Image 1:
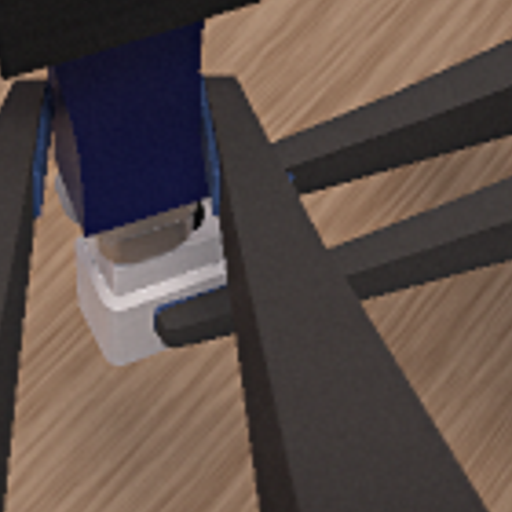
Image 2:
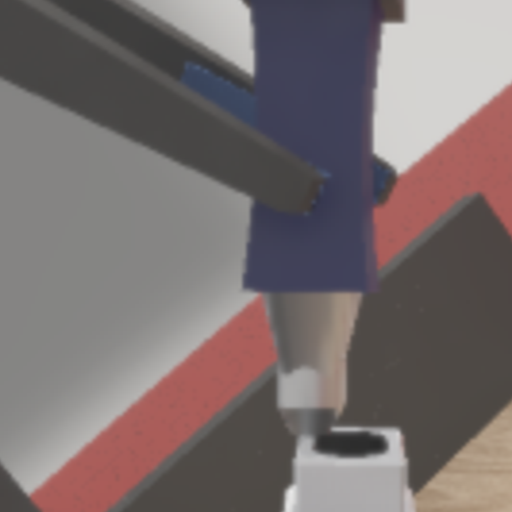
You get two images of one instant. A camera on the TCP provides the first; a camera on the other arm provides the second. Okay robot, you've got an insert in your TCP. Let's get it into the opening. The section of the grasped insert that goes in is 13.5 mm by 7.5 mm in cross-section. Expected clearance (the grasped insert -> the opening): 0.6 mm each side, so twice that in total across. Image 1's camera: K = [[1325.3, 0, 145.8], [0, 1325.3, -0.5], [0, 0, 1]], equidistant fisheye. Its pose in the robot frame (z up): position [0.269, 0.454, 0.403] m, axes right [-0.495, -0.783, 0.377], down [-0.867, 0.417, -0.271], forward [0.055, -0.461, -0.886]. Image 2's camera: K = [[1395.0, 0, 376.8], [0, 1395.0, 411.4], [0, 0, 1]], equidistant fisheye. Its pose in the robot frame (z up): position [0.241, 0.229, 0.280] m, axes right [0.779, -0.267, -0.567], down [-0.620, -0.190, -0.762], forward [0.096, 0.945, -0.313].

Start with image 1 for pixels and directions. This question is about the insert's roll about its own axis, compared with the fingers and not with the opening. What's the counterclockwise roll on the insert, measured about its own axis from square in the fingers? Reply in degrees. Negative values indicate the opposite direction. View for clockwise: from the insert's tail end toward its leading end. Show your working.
Across its leading end, its midline runs from (120, 256) to (171, 240)
Square in the fingers, that would run from (119, 250) to (173, 246)
So it's rolled about 18° counterclockwise
So: 18
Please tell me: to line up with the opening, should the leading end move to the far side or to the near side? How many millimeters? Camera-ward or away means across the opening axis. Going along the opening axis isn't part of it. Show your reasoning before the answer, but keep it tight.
Image 1: leading end at (146, 248), opening at (156, 219)
Image 2: leading end at (311, 432), opening at (350, 443)
Let g be the gap along the axis, d the offset away from image 1's camera, and s the offset to the right in image 1
s ≈ -1.3 mm
In image 1 it looks -4.1 mm out along the axis: 0.62 g + 0.79 d = -4.1
In image 2 it looks 1.3 mm out along the axis: 0.98 g - 0.09 d - 0.2 s = 1.3
Solving: g = 0.5 mm, d = -5.6 mm
So: 5.6 mm to the far side
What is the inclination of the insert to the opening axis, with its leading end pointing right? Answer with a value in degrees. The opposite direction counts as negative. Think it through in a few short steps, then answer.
Leading end at (146, 248)
30 mm back along its center line: (125, 108)
If it were straight, that would be at (146, 101)
The difference has a component of 20.9 px left
At about 8.15 px/mm, that's 20.9 / 8.15 = 2.6 mm
Its tail end leans asin(2.6 / 30) = 5° that way, so its leading end points right
So: 5
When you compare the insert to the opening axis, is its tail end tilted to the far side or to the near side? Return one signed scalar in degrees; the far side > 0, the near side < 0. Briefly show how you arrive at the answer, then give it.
If it were straight, the insert would be seen about 37° from end-on
It's seen about 35° from end-on
Its tail end leans 37 - 35 = 2° to the near side, so its leading end points to the far side
So: -2
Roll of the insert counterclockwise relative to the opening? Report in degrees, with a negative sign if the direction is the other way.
-5
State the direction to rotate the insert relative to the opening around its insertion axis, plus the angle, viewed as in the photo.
counterclockwise, 5°
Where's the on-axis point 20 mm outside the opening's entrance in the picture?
(157, 125)
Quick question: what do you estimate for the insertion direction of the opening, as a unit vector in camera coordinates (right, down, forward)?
[0.00, 0.74, 0.67]
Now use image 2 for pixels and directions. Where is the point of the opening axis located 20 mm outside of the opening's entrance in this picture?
(353, 269)
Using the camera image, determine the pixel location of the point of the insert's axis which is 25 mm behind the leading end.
(315, 218)
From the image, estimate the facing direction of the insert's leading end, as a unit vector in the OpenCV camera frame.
[-0.02, 0.99, 0.10]
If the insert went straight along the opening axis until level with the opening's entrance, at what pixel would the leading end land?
(311, 436)
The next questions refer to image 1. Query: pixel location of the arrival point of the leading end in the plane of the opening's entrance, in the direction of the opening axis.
(146, 250)
